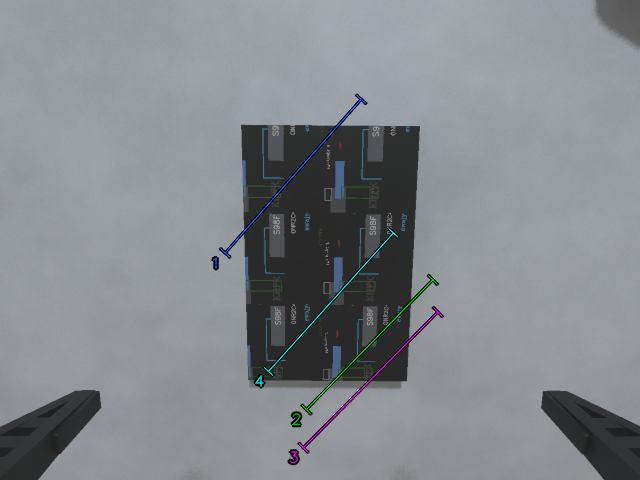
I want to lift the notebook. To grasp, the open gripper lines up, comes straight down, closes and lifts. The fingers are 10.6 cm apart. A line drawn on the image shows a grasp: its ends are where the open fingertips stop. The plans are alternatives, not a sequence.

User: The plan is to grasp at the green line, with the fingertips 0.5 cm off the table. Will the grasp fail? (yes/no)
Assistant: yes

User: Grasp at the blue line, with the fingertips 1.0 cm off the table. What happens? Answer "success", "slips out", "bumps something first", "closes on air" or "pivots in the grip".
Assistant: slips out

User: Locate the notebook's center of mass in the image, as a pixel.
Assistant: (328, 258)
